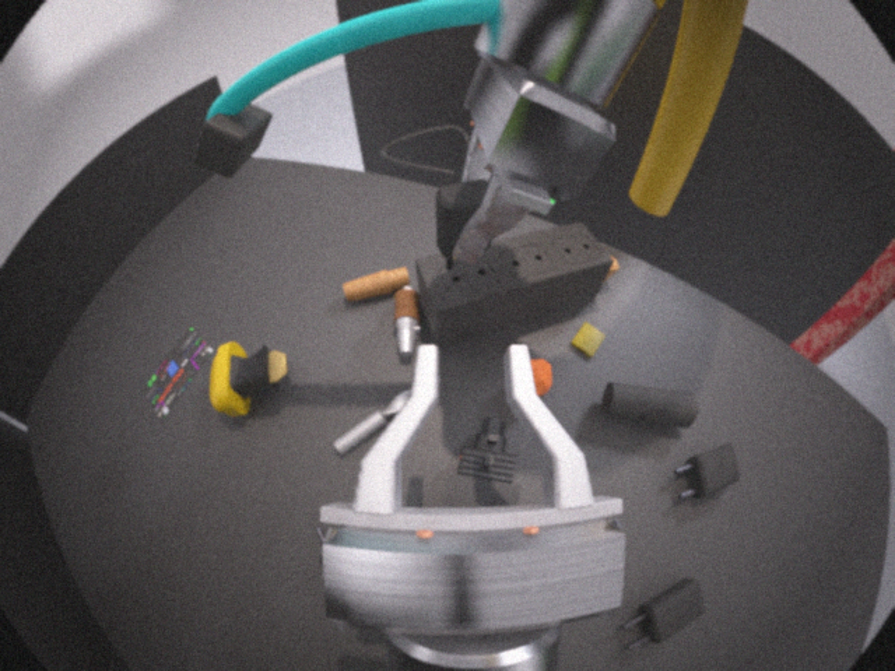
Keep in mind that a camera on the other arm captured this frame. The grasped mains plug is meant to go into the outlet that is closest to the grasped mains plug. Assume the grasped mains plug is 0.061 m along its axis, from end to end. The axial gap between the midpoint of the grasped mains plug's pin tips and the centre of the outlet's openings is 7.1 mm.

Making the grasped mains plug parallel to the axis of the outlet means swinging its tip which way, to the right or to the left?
right
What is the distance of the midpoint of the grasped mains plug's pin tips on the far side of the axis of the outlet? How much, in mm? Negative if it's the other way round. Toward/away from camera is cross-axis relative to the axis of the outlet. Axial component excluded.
4
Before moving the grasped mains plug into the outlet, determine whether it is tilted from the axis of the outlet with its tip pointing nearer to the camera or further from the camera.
further
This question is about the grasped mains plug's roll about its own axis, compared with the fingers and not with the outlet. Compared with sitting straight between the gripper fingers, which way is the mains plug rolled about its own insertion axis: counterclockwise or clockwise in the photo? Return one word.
counterclockwise
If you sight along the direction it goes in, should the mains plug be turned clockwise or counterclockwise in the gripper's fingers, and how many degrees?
Clockwise, 21 degrees
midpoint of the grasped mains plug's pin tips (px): [462, 264]
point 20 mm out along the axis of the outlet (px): [470, 254]
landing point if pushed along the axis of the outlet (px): [462, 271]
